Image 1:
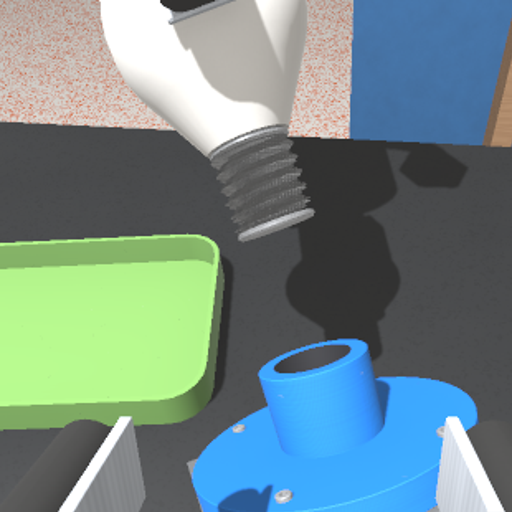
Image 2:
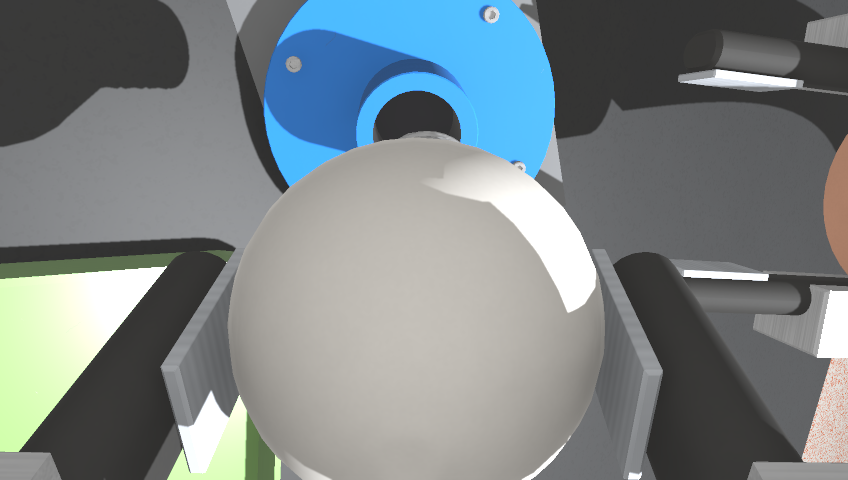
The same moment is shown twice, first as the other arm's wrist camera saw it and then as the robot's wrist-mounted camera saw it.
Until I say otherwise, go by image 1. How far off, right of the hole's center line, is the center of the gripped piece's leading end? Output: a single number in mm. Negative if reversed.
0.1
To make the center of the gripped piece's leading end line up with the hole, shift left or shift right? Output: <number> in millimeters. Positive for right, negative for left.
-0.1
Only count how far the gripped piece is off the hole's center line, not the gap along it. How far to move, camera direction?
0.9 mm away from the camera.
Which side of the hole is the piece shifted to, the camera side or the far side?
The camera side, 0.9 mm.
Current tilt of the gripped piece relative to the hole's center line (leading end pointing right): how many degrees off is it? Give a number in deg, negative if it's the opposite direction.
3.8
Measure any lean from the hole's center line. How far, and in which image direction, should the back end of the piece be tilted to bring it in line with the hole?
3.8° to the right
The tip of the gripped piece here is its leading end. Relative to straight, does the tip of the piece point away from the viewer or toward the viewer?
toward
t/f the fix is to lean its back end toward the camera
true
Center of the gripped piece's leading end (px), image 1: (277,228)
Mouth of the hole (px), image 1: (312,358)
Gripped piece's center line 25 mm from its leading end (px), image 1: (249,145)
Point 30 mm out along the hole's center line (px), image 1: (288,271)
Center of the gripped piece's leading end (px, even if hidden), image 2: (427,179)
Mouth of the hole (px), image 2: (417,135)
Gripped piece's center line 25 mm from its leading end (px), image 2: (424,224)
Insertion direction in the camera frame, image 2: [-0.05, -0.41, 0.91]
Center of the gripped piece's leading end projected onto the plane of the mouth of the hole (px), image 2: (419,134)
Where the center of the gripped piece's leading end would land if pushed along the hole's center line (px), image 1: (312,358)
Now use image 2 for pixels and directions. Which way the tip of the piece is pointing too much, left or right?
It points too much to the right.
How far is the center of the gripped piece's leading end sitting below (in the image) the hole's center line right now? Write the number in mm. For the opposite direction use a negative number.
-0.1
